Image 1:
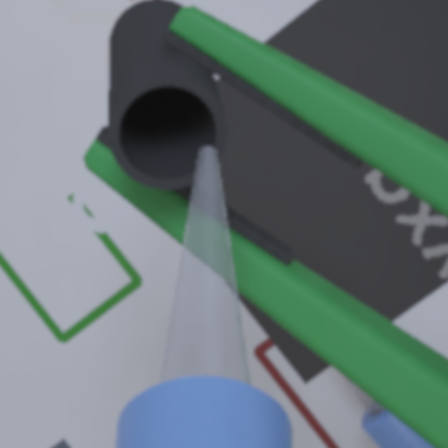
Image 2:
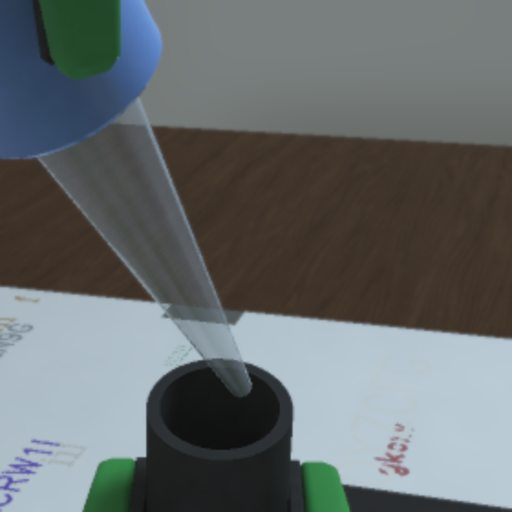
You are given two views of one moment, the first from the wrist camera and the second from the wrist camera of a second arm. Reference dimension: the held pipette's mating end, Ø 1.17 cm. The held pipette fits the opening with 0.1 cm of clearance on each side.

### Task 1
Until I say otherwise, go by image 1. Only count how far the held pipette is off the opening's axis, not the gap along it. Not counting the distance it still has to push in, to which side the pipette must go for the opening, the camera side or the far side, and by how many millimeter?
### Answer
To the camera side, 1.5 mm.
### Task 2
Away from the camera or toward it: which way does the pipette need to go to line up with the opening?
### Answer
toward
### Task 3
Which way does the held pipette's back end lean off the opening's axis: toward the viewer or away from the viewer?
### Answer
away
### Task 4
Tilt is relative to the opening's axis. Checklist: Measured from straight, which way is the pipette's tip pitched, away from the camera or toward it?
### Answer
The tip is pitched 24° toward the camera.
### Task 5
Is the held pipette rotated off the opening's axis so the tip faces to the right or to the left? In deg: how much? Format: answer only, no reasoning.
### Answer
8 degrees right
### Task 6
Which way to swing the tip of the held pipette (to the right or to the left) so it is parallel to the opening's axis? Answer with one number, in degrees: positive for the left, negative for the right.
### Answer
8
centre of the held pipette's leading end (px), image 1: [207, 152]
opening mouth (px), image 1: [167, 133]
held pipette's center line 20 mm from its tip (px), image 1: [206, 264]
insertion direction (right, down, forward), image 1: [-0.05, -0.22, 0.97]
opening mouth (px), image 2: [219, 406]
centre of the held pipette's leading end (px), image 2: [241, 388]
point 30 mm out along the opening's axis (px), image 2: [226, 178]
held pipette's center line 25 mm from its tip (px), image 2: [149, 230]
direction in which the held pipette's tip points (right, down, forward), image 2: [0.37, 0.77, 0.52]
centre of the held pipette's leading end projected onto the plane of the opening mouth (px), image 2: [240, 436]
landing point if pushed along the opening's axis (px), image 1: [204, 137]
